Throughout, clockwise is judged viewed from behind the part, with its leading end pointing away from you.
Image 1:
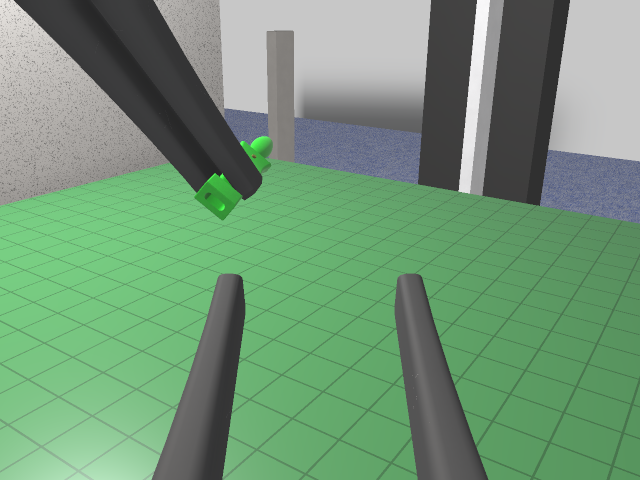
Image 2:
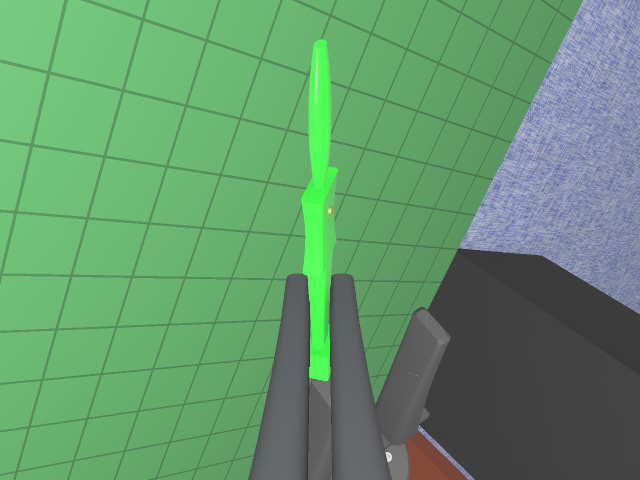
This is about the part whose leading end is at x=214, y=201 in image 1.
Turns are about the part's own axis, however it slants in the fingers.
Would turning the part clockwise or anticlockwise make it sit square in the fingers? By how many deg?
14° anticlockwise
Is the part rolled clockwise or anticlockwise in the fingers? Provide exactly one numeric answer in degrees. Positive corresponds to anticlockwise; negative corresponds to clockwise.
-14
